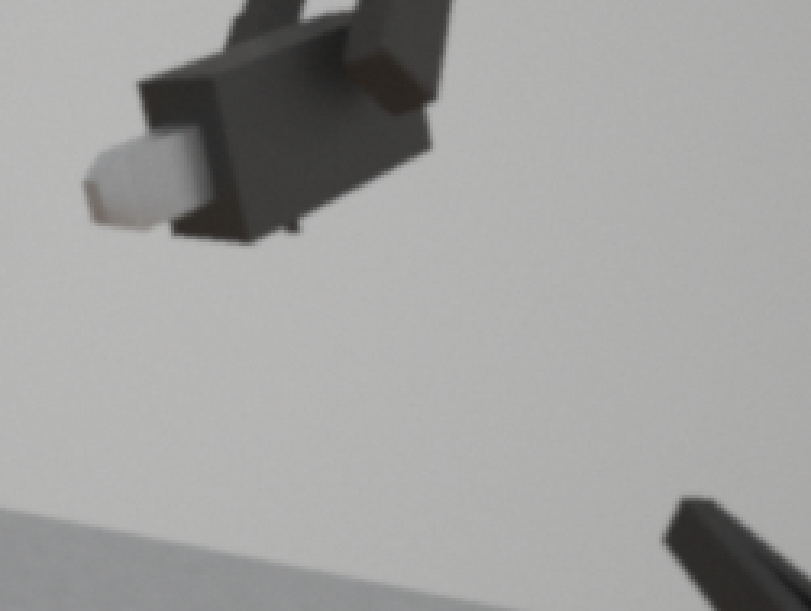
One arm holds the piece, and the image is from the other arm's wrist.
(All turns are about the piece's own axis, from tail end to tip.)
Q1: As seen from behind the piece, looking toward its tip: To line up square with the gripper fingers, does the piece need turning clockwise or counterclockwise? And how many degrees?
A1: 15 deg clockwise

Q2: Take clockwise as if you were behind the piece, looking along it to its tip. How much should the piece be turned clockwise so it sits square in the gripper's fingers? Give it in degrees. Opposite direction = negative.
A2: 15
